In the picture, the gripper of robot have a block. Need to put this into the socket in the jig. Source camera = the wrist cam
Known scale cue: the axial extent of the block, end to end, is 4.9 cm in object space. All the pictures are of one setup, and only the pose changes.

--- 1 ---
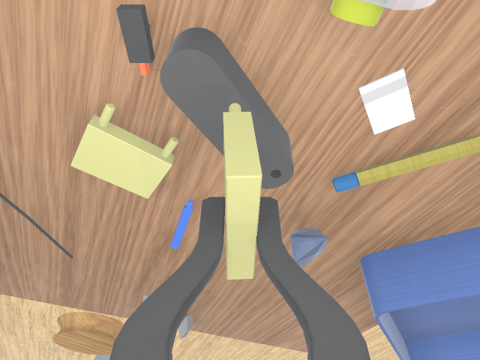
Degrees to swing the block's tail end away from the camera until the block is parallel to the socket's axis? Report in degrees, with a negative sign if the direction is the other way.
3.8

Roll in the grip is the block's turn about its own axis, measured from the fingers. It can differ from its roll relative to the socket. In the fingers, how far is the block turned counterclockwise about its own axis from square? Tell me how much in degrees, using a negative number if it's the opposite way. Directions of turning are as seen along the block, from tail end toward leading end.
-1.2

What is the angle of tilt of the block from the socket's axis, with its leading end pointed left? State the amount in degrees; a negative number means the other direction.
5.0

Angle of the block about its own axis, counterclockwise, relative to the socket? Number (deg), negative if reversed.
-36.1

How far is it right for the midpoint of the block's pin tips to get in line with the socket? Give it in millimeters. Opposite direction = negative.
10

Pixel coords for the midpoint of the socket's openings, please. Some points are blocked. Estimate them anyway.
(257, 151)

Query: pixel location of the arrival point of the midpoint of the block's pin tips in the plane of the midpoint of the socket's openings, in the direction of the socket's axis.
(235, 128)

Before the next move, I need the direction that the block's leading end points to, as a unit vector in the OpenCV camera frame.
[-0.06, -0.65, 0.76]

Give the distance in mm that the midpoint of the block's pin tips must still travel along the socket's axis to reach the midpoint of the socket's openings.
13 mm

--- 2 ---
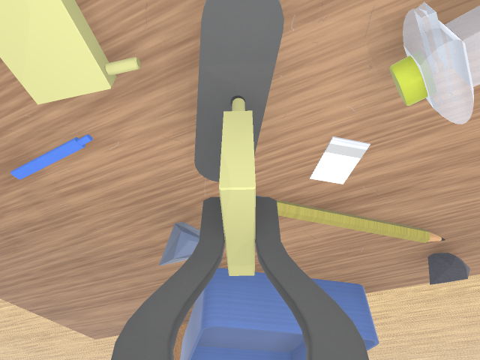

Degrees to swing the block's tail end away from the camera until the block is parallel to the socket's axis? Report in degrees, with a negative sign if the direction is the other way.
0.0

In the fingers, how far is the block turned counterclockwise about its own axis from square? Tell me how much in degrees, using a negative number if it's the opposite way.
1.6

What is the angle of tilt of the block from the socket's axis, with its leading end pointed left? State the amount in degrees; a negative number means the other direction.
0.0

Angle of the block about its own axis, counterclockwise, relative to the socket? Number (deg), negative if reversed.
9.5

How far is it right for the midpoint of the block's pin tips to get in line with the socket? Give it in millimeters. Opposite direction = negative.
-3

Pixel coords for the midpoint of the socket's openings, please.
(232, 139)

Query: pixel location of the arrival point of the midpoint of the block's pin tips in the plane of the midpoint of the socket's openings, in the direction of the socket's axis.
(239, 139)

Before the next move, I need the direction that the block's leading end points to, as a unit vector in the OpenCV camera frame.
[0.00, -0.72, 0.69]

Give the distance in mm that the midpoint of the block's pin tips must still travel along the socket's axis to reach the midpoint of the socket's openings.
0 mm
